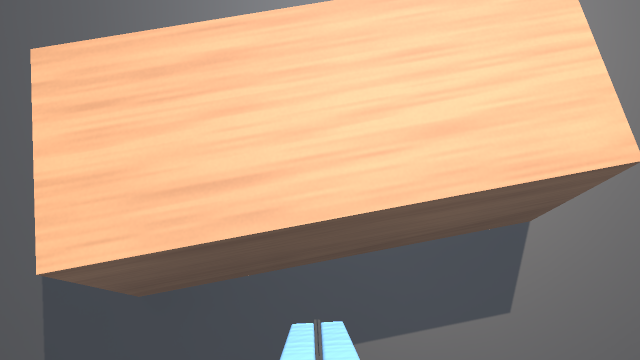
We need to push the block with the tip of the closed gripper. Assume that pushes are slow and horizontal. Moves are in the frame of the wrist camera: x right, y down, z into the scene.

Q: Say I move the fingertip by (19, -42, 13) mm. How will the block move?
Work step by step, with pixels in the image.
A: The push goes from (318, 344) to (389, 173).
In the image, it goes mostly up.
The center of mass is at (324, 150).
The push's line passes right of the center of mass.
Pushing up, right of the center of mass, turns it counterclockwise.
Answer: It slides, and turns counterclockwise by about 15° (seen from above).
